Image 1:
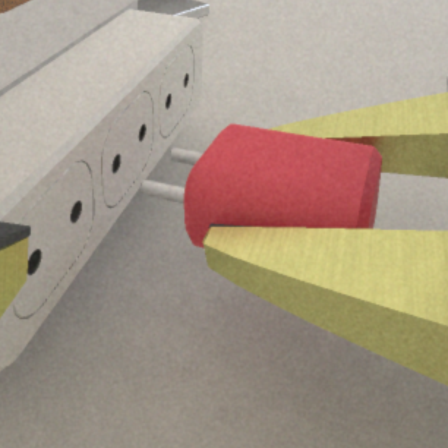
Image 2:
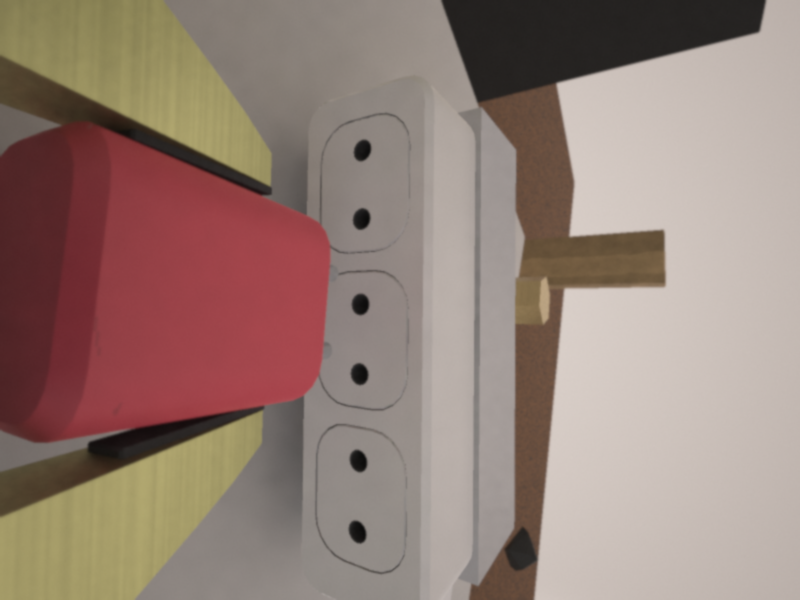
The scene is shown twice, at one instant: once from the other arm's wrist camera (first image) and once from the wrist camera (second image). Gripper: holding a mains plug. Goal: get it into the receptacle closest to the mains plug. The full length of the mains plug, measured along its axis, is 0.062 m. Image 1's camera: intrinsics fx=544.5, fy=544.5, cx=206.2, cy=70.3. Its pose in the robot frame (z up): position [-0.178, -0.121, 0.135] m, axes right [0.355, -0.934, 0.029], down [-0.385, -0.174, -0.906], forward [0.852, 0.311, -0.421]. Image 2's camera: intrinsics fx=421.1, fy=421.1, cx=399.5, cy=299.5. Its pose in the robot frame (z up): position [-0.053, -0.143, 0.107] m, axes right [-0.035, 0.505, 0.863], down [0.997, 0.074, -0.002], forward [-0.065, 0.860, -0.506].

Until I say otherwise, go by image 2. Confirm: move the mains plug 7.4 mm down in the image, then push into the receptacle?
No. Swing the mains plug's rear end 4° down in the image and 4° away from the camera, pivoting on its tip. Then make that move, and guide it straight in.
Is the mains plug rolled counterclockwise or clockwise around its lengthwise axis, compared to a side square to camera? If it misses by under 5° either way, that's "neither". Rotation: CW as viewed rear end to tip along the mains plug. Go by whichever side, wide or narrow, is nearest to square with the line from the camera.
neither
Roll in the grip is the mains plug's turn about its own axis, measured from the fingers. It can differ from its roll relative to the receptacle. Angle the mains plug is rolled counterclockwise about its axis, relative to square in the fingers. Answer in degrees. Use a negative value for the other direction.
0
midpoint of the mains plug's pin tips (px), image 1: (158, 169)
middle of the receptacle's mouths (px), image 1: (130, 147)
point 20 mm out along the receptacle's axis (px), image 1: (189, 160)
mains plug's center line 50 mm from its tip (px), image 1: (326, 204)
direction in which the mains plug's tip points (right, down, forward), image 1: [-0.93, -0.12, 0.36]
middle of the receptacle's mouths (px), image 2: (360, 339)
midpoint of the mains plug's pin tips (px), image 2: (329, 312)
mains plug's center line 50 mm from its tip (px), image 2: (121, 287)
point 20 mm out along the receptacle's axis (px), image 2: (309, 343)
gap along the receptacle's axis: 12.6 mm
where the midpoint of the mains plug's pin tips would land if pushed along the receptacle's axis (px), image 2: (359, 312)
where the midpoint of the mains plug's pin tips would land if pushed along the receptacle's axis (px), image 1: (119, 161)
